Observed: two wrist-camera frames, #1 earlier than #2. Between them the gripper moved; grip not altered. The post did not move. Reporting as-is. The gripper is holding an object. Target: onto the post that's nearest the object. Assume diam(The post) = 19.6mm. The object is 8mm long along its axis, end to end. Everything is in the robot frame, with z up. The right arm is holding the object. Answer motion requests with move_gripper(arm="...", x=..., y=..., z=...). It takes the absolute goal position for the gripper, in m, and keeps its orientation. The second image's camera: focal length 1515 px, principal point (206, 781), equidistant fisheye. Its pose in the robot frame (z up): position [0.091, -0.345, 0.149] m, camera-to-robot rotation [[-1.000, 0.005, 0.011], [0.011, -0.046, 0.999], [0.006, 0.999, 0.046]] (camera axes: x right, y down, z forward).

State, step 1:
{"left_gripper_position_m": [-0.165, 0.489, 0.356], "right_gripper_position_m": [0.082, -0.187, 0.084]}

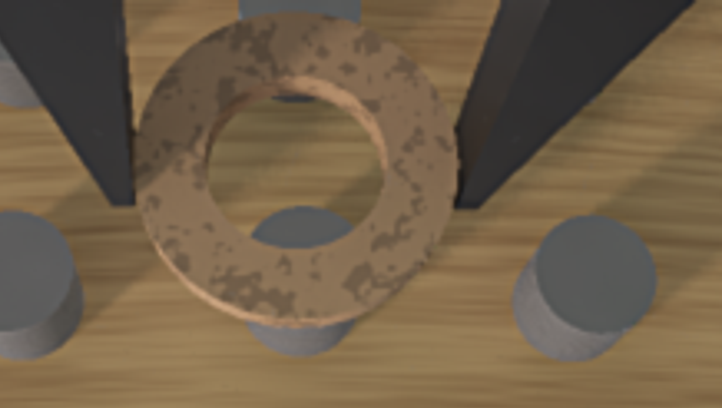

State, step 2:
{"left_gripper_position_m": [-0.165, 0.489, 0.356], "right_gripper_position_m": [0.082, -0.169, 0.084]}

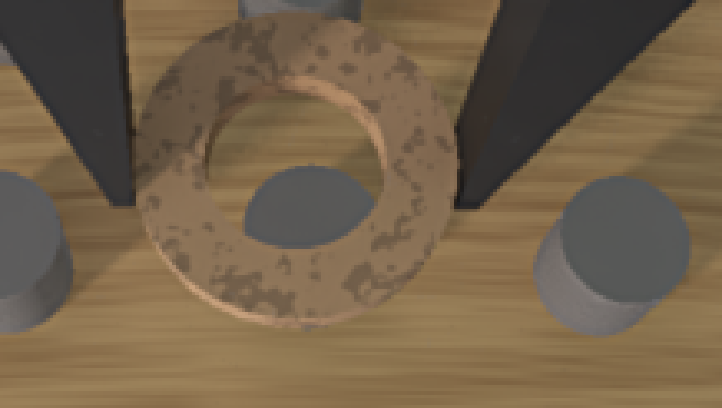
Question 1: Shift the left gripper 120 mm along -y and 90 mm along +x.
move_gripper(arm="left", x=-0.075, y=0.369, z=0.356)
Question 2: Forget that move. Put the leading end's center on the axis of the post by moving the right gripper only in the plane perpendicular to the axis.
move_gripper(arm="right", x=0.078, y=-0.169, z=0.082)
